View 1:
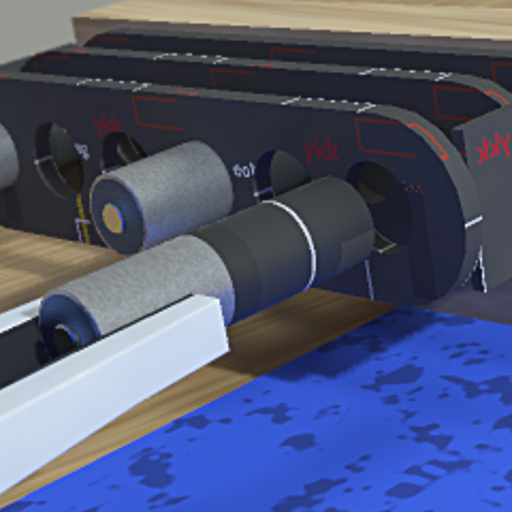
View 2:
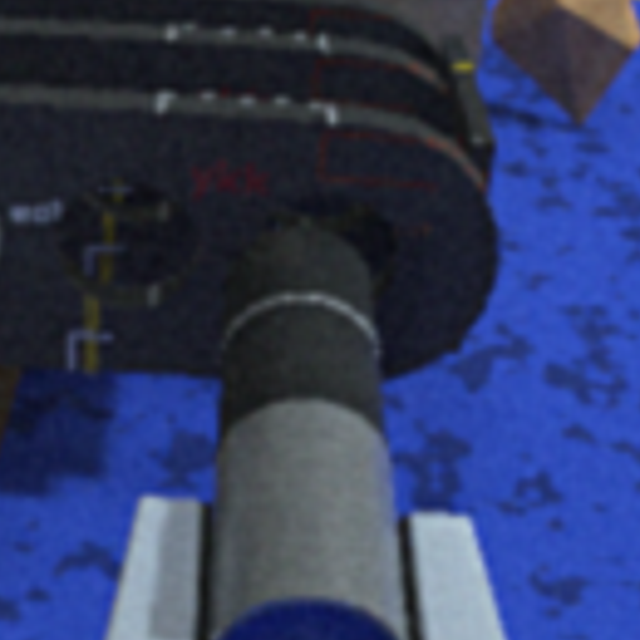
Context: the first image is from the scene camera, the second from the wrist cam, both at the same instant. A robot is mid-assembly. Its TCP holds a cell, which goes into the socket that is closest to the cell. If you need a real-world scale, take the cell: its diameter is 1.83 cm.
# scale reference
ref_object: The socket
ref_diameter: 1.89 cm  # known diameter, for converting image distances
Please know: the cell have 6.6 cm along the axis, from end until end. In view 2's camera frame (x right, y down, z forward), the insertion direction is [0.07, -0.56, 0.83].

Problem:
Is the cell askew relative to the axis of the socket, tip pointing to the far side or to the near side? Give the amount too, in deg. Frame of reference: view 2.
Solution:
1 degree to the far side
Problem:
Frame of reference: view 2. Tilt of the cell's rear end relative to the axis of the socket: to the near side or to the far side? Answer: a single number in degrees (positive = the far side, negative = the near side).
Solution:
-1
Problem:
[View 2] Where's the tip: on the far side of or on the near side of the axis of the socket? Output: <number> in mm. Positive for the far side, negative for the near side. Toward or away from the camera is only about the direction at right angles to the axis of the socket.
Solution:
1
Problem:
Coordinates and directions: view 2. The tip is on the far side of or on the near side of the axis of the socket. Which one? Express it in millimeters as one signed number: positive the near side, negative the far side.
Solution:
-1
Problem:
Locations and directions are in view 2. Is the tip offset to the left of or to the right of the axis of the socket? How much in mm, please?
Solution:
4 mm left
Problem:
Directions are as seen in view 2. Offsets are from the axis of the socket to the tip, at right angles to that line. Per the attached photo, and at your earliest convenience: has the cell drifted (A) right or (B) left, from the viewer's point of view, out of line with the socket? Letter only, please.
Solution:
B
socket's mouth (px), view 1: (376, 207)
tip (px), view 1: (341, 221)
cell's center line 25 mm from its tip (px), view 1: (246, 263)
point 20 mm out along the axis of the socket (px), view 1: (303, 241)
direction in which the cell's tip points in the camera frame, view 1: [0.65, -0.32, 0.69]
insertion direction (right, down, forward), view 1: [0.65, -0.33, 0.69]
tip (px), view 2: (297, 290)
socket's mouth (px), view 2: (325, 259)
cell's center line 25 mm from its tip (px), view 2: (300, 407)
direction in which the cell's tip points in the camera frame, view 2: [0.07, -0.55, 0.83]
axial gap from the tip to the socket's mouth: 6 mm
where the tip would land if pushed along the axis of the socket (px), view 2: (296, 264)
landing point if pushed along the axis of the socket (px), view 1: (363, 210)
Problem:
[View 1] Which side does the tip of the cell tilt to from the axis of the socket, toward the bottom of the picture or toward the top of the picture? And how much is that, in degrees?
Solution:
1 degree down
